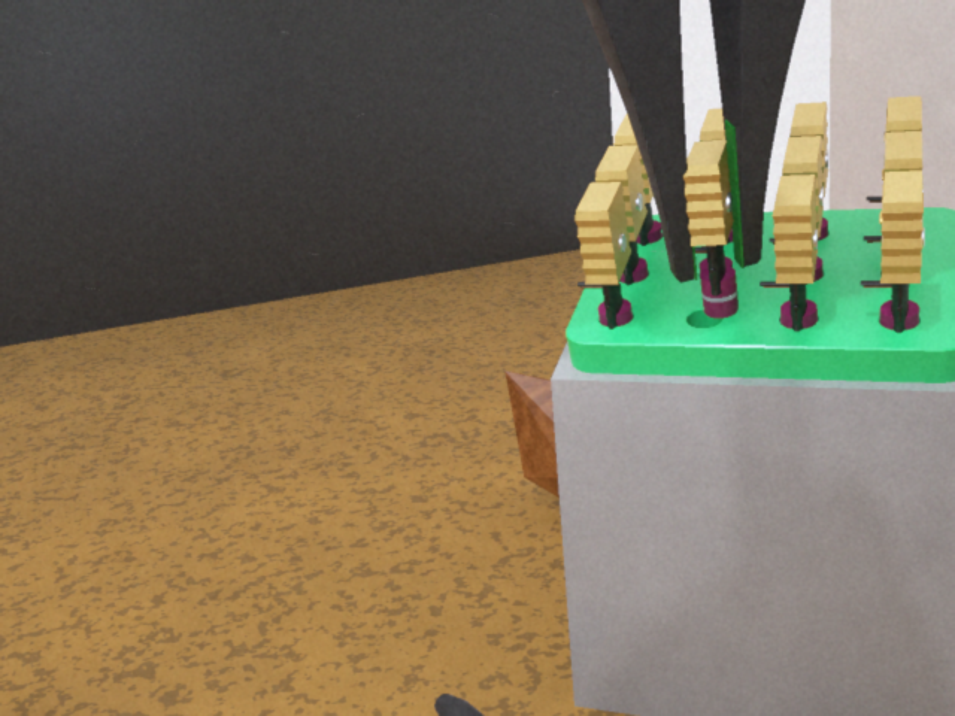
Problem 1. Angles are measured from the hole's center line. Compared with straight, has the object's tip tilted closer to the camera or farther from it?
Closer to the camera.

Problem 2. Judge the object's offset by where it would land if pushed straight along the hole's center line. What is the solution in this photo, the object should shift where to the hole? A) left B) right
A

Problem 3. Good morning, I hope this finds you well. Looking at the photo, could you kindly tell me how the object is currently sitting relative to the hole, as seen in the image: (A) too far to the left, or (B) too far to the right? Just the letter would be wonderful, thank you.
B

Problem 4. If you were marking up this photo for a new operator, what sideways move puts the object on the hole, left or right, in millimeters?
Left, 4.0 mm

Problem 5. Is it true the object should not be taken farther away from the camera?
Yes

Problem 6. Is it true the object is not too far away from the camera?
No

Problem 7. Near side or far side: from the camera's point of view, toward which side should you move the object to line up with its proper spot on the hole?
Near side
